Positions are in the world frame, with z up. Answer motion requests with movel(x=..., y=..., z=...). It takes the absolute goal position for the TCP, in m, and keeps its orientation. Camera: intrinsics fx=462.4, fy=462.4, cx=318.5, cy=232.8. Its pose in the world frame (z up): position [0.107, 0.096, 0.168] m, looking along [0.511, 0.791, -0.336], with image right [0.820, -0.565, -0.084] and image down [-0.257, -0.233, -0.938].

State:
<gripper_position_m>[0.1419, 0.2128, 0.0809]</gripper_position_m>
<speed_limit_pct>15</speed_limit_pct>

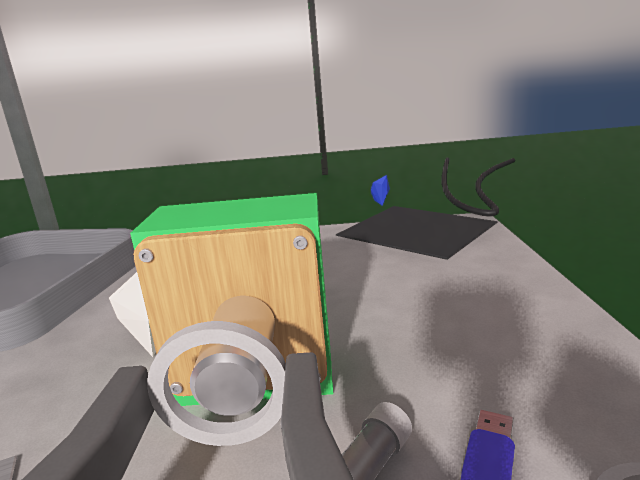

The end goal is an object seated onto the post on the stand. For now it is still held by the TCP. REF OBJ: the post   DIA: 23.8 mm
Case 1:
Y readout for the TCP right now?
0.2128 m
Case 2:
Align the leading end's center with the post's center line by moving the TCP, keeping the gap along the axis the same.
movel(x=0.1428, y=0.2122, z=0.0773)
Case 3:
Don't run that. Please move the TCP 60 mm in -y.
movel(x=0.1419, y=0.1528, z=0.0809)
